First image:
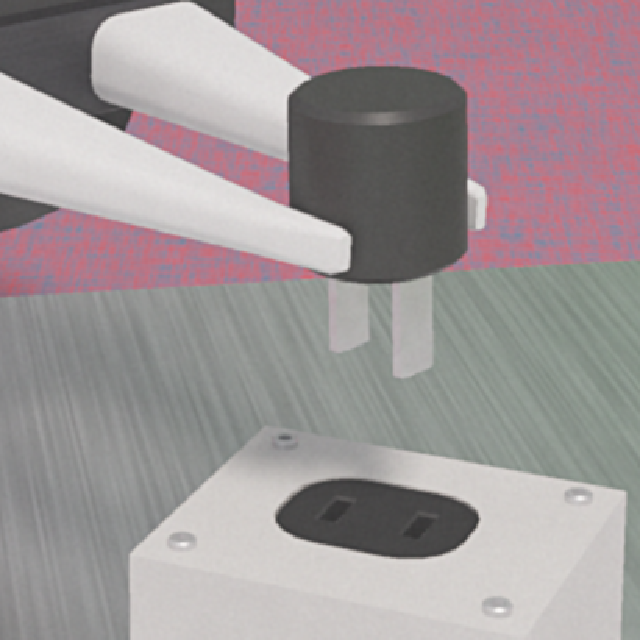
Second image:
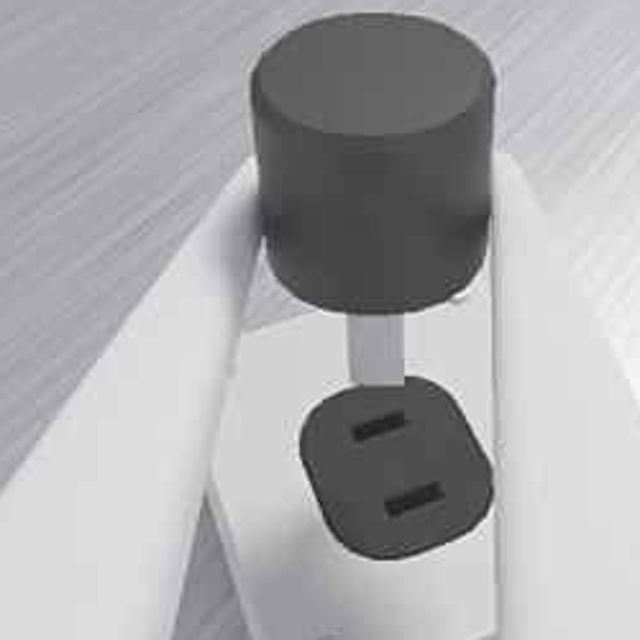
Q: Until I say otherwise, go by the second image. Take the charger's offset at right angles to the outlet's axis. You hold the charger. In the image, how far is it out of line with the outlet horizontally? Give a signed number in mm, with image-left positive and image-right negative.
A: +0.9 mm
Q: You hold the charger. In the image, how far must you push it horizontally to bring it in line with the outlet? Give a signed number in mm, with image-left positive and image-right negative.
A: -0.9 mm
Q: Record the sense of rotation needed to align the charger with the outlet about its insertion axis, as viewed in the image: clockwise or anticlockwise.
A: anticlockwise
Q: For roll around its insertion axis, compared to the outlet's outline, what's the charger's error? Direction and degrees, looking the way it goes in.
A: Clockwise 24.2°
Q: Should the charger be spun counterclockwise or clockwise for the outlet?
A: Counterclockwise
